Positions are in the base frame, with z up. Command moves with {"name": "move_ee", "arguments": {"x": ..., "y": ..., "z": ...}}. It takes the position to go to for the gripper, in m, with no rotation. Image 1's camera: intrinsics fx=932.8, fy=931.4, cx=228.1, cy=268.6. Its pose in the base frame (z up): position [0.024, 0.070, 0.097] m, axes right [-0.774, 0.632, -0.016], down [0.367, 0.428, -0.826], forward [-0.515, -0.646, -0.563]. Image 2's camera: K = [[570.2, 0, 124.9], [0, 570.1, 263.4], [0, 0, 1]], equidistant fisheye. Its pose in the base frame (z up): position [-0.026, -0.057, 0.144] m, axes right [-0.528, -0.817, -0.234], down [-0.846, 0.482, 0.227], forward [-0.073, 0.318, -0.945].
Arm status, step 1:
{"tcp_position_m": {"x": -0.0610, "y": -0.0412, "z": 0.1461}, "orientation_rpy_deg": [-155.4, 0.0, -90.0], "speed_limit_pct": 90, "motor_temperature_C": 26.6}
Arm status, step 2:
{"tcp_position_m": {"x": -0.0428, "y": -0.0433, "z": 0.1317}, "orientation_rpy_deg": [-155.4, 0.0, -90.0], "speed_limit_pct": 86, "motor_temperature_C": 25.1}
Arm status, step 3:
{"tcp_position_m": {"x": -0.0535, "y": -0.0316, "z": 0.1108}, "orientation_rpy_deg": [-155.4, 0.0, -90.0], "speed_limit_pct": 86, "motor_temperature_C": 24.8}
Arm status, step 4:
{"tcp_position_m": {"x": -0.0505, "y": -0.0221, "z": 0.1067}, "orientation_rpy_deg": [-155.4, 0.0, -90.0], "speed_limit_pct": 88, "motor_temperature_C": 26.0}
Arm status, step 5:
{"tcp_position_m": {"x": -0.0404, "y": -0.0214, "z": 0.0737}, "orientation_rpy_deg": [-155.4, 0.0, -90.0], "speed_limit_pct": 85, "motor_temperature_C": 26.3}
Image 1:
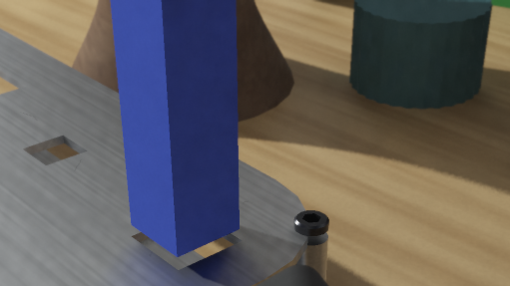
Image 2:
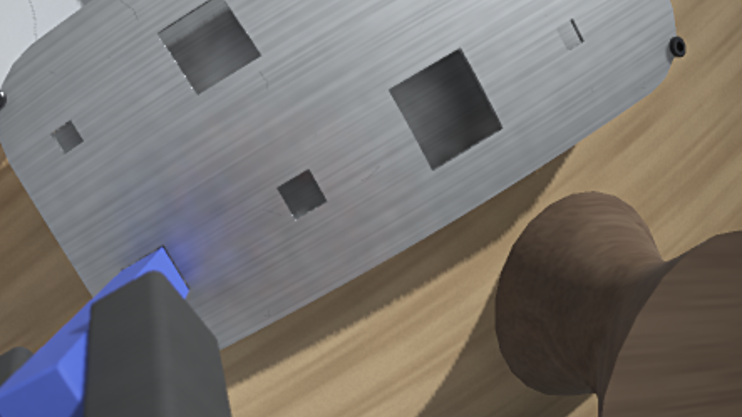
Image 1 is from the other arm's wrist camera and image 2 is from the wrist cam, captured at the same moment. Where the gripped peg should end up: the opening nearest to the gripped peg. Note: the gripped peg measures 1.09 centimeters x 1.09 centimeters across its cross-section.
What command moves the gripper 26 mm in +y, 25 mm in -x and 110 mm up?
{"name": "move_ee", "arguments": {"x": -0.0654, "y": 0.0046, "z": 0.1837}}

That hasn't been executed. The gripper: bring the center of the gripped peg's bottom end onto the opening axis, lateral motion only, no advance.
{"name": "move_ee", "arguments": {"x": -0.0404, "y": -0.0212, "z": 0.0737}}
